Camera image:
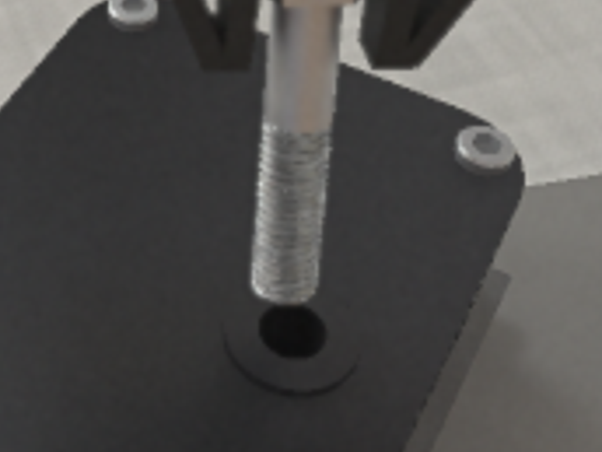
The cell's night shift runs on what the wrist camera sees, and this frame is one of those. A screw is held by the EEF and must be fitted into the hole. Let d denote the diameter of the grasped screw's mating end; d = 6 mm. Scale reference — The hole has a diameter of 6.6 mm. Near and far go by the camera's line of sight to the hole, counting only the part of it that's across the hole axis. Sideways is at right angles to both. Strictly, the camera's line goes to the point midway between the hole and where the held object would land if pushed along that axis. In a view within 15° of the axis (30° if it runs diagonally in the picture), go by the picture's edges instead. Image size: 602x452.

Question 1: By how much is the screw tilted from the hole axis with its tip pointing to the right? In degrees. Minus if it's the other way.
7

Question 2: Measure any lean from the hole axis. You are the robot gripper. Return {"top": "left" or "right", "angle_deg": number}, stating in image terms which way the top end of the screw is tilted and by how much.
{"top": "left", "angle_deg": 7}

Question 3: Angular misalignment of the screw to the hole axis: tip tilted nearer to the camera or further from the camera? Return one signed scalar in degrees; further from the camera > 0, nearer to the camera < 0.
-18

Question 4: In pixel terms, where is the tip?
(283, 286)

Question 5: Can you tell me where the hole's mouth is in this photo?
(292, 330)

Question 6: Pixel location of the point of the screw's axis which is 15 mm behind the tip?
(295, 145)

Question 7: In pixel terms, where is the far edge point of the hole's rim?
(299, 304)

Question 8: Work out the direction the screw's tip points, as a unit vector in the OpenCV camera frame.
[0.05, 0.87, 0.49]

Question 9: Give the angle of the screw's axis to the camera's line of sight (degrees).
55

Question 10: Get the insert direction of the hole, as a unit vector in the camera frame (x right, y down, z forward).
[0.04, 0.65, 0.76]

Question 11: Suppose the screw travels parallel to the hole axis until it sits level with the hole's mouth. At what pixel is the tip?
(272, 329)

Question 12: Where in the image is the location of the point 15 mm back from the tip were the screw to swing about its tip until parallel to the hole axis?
(308, 183)

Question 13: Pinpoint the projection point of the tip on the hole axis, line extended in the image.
(304, 287)

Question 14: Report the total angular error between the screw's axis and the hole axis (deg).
20
